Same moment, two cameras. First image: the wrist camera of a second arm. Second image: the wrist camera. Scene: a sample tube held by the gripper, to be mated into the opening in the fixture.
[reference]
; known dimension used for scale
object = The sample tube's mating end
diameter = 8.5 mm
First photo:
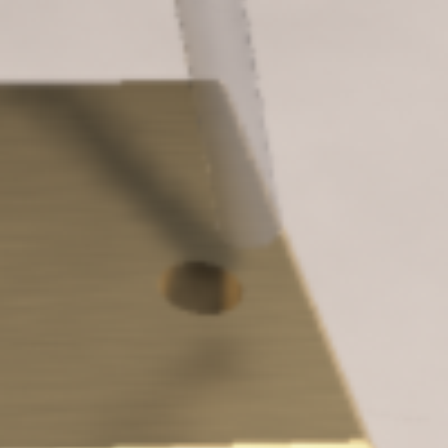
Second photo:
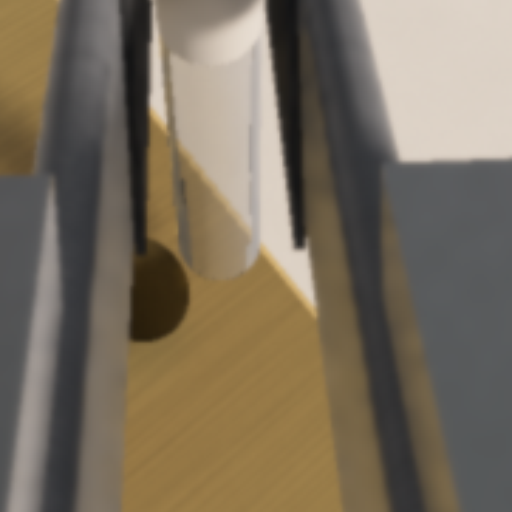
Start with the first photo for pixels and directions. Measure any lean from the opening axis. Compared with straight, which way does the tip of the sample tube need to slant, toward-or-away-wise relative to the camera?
Away from the camera

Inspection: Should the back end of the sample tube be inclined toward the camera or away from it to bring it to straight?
The back end should be inclined 4.9° toward the camera.

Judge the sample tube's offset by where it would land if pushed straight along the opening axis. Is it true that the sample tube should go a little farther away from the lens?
Yes

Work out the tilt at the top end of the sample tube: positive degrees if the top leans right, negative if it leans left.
-18.2°

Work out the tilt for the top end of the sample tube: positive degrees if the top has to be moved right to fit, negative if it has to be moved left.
+18.2°

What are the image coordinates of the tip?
[251, 234]

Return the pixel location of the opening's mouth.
[200, 287]

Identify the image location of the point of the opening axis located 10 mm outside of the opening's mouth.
[211, 232]

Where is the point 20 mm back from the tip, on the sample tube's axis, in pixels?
[228, 104]

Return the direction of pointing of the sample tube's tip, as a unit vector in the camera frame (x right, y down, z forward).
[0.23, 0.84, 0.50]

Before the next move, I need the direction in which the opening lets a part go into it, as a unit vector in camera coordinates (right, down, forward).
[-0.06, 0.77, 0.63]

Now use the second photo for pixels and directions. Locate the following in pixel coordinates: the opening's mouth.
[137, 287]

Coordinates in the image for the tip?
[219, 243]

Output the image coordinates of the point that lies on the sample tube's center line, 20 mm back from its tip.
[215, 163]

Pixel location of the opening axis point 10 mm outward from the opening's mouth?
[163, 251]

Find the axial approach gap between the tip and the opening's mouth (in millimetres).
11.8

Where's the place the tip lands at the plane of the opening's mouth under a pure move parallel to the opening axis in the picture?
[186, 286]

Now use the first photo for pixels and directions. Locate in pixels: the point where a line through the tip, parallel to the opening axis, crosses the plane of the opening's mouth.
[238, 300]
